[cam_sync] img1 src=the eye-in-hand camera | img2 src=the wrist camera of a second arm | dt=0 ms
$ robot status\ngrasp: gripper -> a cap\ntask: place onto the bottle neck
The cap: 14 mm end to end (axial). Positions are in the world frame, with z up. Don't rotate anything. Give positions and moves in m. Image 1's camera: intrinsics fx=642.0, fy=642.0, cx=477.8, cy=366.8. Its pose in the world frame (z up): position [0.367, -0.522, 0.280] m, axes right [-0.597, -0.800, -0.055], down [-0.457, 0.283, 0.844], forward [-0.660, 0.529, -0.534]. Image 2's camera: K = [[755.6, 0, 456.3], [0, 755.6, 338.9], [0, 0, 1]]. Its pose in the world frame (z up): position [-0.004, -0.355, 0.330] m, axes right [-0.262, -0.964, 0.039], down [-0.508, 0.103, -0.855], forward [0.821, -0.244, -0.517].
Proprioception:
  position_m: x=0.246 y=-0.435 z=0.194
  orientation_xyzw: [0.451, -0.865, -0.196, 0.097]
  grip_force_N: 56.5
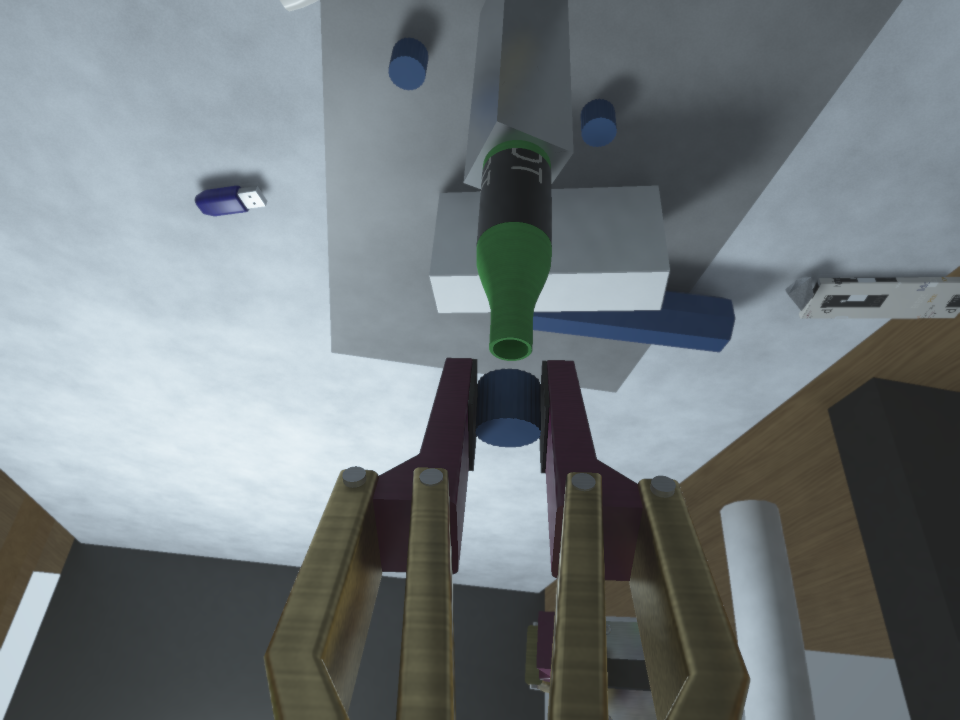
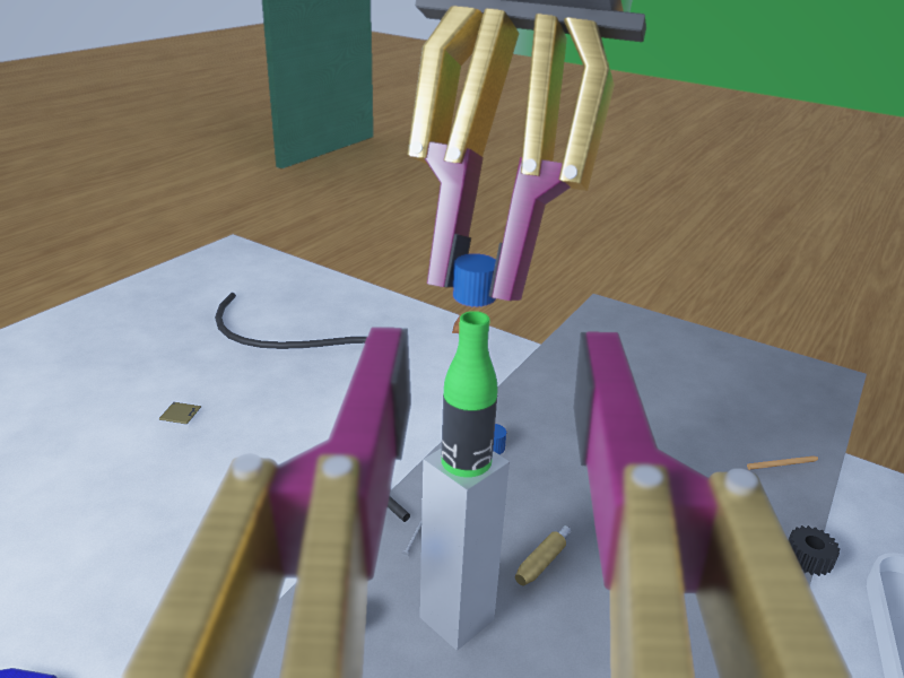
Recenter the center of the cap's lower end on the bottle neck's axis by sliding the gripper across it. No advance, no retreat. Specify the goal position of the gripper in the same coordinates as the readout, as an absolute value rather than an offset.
x=0.247 y=-0.436 z=0.194
